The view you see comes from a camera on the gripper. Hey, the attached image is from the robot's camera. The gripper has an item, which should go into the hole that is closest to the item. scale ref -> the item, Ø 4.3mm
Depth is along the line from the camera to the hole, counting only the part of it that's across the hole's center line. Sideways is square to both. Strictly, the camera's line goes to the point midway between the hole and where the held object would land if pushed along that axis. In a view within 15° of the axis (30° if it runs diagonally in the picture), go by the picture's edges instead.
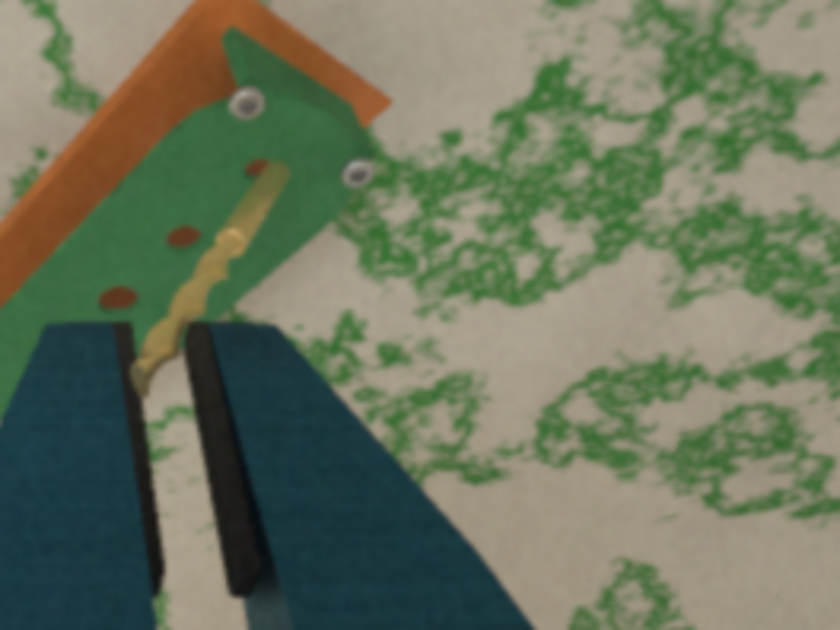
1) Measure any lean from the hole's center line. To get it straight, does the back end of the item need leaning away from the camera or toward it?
Away from the camera

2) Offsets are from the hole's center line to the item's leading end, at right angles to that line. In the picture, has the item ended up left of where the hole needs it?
No

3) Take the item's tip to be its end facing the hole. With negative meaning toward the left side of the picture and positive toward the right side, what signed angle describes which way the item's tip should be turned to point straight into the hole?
-18°

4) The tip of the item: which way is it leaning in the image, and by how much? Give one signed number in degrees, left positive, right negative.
-18°

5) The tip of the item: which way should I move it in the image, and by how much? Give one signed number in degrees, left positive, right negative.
18°
